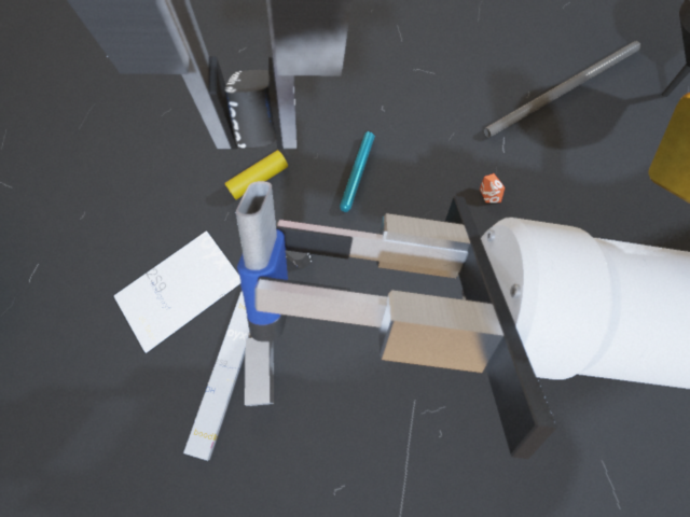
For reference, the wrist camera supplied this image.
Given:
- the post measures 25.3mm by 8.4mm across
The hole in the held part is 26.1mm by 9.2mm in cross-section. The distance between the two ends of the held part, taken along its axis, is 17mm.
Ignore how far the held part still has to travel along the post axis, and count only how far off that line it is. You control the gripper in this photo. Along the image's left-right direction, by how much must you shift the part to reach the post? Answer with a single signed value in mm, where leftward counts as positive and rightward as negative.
+4.0 mm

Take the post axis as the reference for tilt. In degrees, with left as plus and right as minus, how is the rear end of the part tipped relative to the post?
+3°

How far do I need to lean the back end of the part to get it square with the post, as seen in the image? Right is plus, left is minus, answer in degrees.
3°

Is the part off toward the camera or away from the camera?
away from the camera

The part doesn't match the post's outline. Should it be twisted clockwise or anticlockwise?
clockwise

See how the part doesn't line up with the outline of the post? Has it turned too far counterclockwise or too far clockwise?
counterclockwise
